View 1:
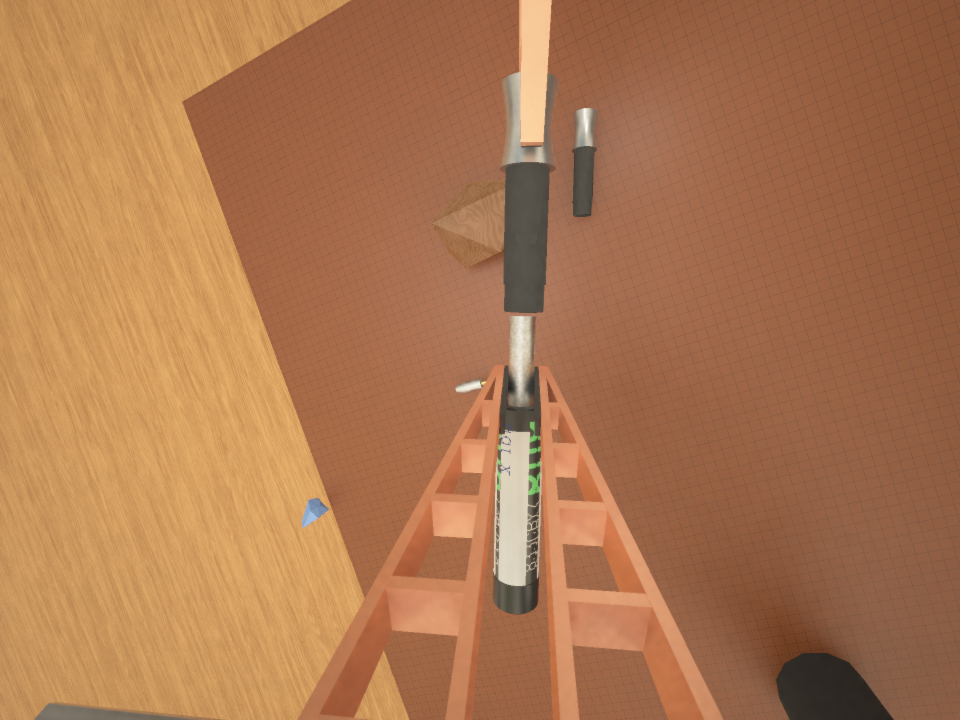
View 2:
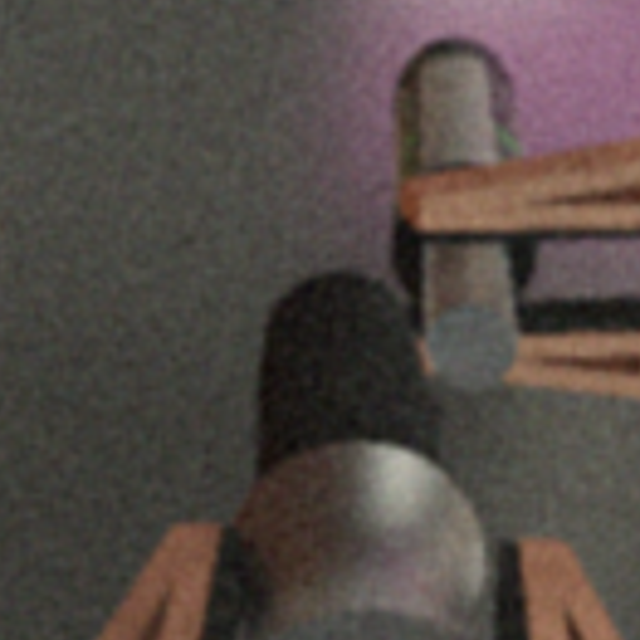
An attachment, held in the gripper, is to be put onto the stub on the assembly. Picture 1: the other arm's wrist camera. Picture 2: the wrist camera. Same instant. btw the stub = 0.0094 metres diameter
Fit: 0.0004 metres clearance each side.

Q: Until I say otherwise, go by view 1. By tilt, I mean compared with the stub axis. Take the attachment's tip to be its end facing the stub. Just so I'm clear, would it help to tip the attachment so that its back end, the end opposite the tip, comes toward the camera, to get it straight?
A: No
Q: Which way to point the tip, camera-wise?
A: Toward the camera.
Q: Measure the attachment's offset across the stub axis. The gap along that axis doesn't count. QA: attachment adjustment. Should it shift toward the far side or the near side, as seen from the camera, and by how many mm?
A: Near side, 13.7 mm
